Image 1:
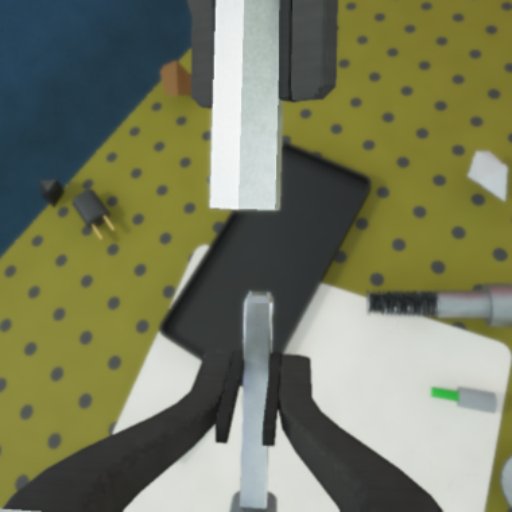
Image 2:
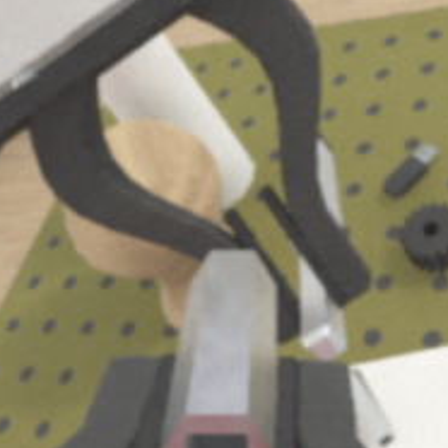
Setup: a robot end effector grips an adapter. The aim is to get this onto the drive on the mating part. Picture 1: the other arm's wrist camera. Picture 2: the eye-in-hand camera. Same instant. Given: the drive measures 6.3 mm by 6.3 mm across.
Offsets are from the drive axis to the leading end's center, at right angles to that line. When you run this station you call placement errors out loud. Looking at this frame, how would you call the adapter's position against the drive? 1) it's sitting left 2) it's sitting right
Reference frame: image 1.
1

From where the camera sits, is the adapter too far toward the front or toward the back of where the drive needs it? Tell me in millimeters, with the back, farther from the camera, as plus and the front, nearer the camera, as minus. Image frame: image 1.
-27 mm

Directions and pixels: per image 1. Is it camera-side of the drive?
Yes.

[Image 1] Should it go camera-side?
No.

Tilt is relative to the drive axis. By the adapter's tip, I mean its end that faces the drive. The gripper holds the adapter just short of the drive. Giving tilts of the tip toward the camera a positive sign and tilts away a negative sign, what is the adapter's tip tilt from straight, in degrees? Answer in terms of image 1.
+3°

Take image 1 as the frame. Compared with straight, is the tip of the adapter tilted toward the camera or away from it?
The tip is tilted 3° toward the camera.
